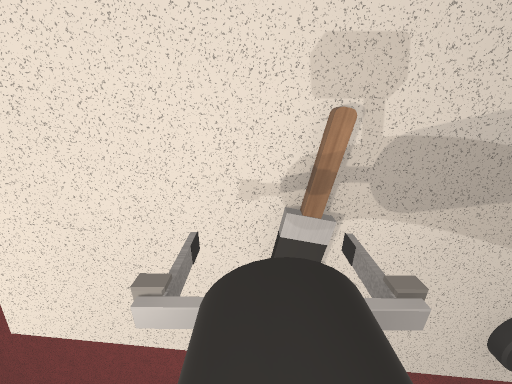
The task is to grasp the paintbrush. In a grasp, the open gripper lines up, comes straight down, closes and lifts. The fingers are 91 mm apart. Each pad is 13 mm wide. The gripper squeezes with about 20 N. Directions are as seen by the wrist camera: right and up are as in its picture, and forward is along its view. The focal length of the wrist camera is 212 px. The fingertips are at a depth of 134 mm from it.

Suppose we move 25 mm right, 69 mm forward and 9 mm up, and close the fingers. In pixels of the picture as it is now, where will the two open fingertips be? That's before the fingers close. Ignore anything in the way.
(244, 215) and (339, 215)

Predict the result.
It's held firmly, and lifts cleanly.
